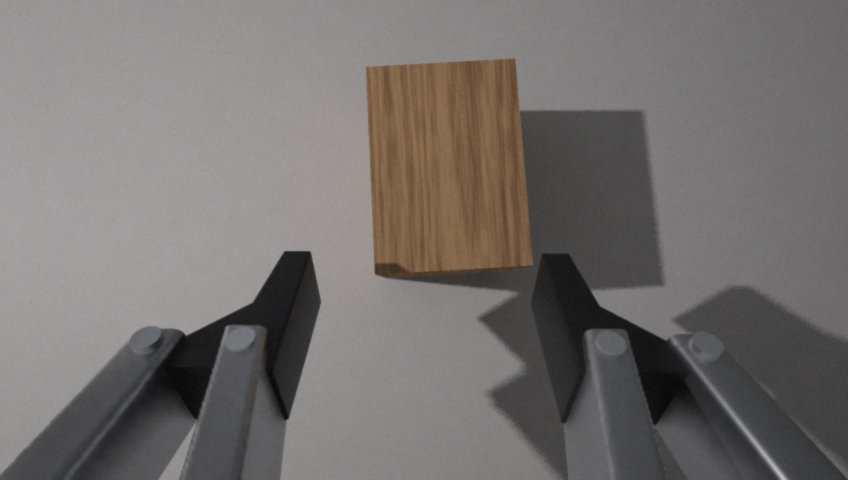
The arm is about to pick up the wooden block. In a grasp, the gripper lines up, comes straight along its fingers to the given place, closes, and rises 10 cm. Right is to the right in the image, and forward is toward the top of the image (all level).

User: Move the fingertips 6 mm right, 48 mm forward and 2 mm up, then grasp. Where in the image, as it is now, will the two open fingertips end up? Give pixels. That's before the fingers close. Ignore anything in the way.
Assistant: (344, 65) and (556, 67)

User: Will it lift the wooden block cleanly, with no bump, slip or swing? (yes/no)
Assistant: no

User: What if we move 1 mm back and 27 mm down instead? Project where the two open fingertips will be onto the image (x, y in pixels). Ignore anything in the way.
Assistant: (340, 286) and (512, 287)

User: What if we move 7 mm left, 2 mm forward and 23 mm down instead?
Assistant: (313, 274) and (489, 275)

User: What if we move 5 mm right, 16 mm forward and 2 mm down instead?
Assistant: (343, 210) and (554, 212)

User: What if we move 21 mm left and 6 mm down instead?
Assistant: (231, 279) and (437, 281)

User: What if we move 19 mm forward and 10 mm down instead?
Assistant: (328, 200) and (523, 201)
